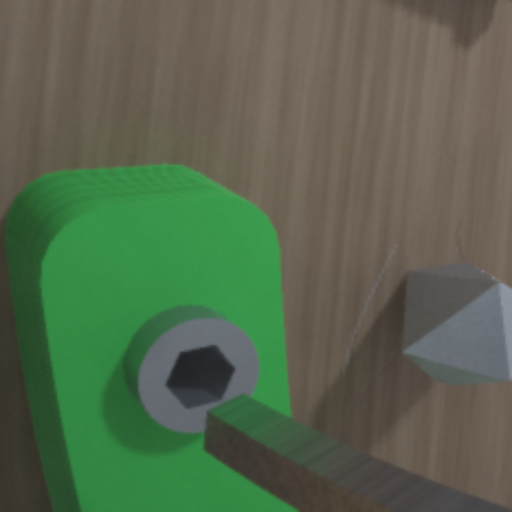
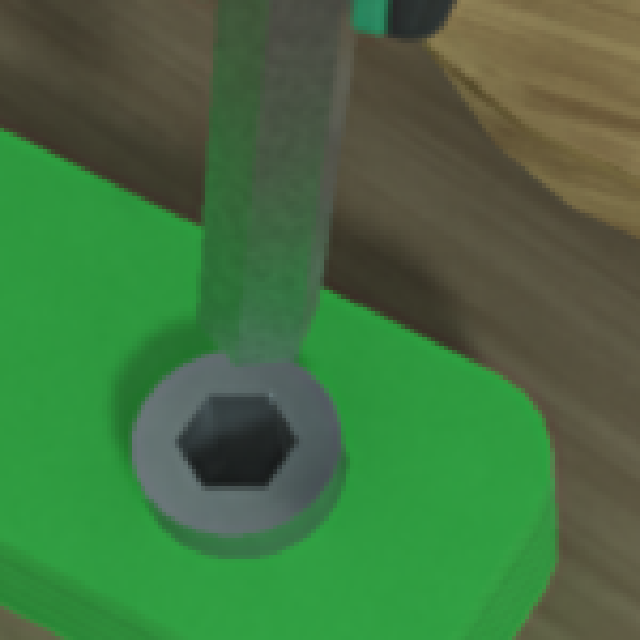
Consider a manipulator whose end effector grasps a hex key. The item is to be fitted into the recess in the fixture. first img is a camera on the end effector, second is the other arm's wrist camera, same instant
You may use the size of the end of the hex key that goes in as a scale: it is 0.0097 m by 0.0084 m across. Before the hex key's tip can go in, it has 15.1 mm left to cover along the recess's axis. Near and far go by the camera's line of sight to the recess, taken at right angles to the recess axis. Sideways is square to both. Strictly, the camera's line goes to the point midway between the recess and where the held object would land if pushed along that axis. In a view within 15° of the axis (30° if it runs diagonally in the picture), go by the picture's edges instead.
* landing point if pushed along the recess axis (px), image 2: (278,413)
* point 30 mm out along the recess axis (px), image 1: (352,494)
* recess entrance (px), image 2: (236,441)
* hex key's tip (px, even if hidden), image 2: (257,317)
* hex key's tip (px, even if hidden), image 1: (236,430)
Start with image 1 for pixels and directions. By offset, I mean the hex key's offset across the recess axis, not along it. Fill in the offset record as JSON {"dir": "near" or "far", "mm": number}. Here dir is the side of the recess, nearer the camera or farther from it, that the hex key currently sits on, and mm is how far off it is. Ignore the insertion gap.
{"dir": "near", "mm": 3.6}
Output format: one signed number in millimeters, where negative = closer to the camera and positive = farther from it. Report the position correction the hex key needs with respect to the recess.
3.6
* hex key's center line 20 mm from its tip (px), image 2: (269,197)
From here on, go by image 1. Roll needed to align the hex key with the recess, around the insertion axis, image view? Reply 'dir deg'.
cw 11
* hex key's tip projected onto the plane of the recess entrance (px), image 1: (171,372)
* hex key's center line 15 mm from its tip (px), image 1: (315,474)
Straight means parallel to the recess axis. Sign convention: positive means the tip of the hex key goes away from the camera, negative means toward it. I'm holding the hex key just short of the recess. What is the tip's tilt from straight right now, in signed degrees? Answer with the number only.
9
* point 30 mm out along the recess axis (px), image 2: (187,243)
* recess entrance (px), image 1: (200,377)
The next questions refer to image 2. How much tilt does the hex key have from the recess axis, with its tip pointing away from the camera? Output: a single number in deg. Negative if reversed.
7
